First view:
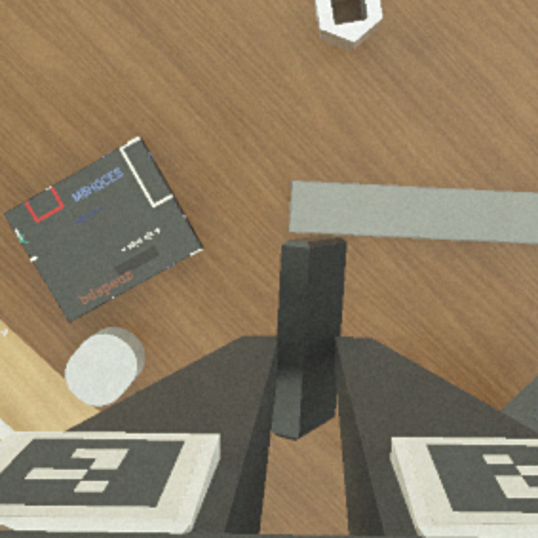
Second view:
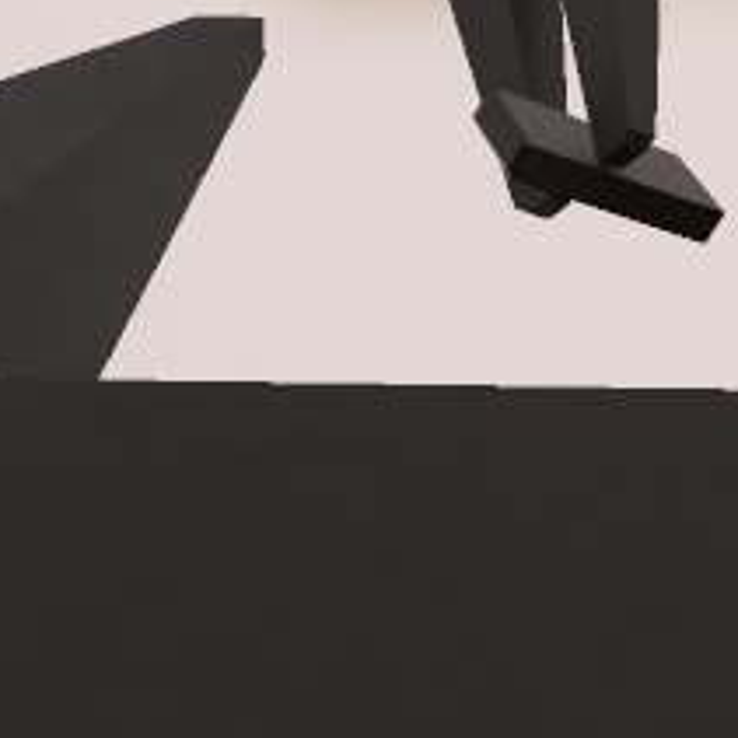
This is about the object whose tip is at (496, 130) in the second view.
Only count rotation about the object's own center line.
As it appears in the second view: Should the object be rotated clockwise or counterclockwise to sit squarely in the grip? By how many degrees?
27.0° clockwise

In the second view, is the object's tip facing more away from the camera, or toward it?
toward
